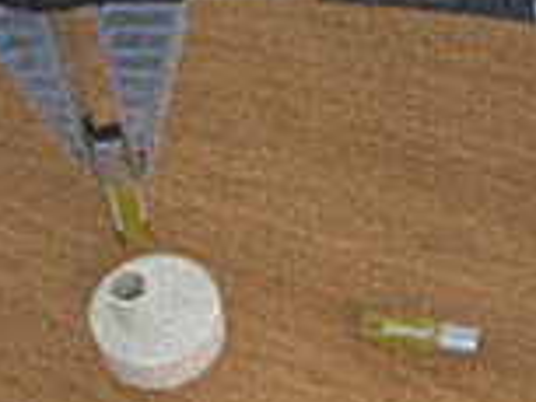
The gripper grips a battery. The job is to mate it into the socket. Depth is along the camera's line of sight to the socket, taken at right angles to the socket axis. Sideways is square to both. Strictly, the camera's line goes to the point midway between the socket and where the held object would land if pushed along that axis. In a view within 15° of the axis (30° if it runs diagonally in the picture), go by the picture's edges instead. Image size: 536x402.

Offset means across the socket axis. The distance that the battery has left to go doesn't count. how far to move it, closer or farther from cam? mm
closer, 3.4 mm
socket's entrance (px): [127, 285]
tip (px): [131, 236]
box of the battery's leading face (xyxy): [113, 224, 150, 249]
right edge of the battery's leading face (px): [149, 231]
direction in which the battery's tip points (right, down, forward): [0.03, 0.64, 0.77]
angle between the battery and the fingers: 2 deg
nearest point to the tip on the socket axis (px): [114, 249]
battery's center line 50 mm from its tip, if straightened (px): [103, 144]
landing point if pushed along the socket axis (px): [143, 273]
